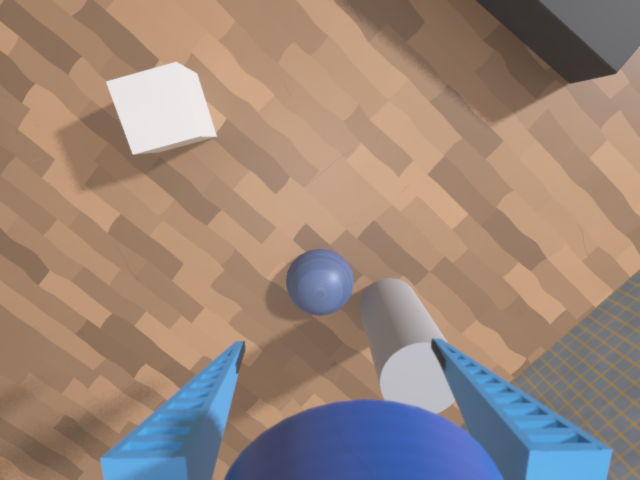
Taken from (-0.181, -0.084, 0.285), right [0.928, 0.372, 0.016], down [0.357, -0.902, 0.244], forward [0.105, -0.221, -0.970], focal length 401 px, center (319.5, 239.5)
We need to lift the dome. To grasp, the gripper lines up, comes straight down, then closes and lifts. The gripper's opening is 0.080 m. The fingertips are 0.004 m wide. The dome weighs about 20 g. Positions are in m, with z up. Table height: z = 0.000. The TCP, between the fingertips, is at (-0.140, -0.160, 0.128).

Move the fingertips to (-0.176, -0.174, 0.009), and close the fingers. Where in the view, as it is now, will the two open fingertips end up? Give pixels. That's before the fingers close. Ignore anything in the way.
(217, 262) and (329, 261)

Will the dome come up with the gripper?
No.
